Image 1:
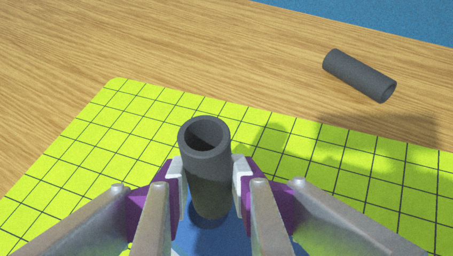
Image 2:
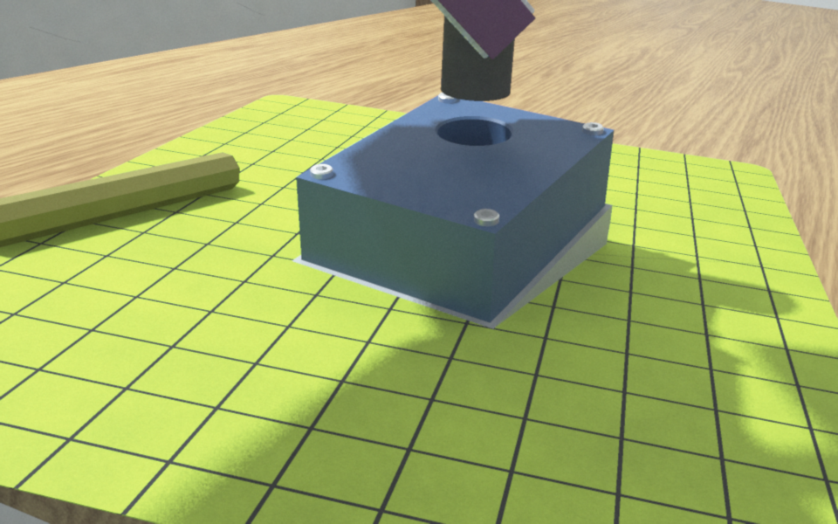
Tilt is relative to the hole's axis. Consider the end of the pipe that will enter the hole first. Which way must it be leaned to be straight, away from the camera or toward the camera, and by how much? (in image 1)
Away from the camera, 2°

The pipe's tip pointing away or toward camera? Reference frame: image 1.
toward

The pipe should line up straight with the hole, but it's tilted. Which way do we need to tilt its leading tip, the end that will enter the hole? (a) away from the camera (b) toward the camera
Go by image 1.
a

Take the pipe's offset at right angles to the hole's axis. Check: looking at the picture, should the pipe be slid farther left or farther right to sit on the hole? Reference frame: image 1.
Farther left

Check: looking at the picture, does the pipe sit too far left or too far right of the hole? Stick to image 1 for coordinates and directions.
Too far right

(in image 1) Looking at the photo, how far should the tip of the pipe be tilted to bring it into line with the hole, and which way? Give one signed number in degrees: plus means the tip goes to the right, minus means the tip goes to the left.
-3°

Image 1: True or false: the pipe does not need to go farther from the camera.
False

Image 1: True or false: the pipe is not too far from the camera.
True
